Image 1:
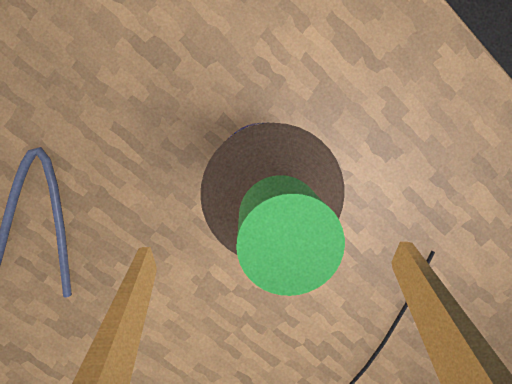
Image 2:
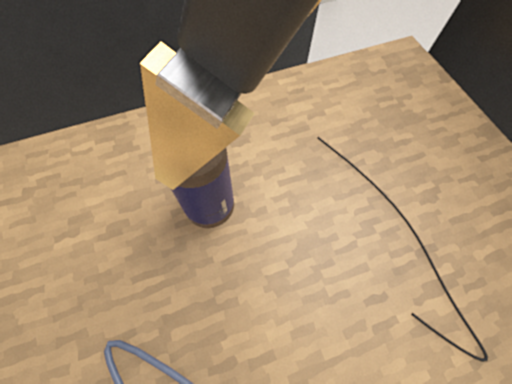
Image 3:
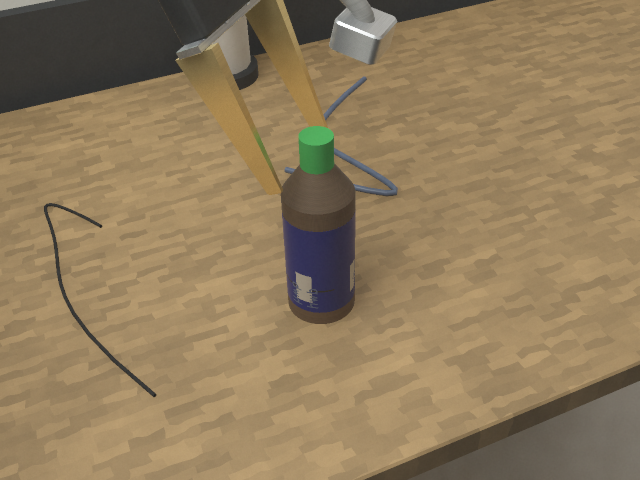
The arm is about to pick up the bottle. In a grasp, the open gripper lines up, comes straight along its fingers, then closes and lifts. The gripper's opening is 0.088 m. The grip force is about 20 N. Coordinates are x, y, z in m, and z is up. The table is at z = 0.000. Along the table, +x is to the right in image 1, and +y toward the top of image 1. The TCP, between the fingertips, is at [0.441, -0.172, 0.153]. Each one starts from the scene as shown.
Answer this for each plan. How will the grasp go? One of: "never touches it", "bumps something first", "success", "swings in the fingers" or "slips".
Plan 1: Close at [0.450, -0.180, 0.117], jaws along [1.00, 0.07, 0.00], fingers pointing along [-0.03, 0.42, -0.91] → slips
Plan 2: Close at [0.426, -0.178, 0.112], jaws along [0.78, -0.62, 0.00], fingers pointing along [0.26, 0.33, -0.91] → slips
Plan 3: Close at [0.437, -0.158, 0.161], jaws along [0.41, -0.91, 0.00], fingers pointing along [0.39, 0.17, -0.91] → success
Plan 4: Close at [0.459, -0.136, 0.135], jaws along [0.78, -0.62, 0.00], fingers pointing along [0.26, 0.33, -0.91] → success
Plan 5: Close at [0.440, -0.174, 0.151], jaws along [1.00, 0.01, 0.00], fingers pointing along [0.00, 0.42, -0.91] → slips
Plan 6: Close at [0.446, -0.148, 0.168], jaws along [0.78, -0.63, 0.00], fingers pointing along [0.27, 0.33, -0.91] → success
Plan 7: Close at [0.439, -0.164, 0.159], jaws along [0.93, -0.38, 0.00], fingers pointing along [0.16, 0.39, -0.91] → success
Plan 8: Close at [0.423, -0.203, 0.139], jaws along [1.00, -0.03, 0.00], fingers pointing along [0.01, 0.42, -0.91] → never touches it
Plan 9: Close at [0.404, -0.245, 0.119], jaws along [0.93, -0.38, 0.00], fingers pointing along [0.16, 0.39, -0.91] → never touches it
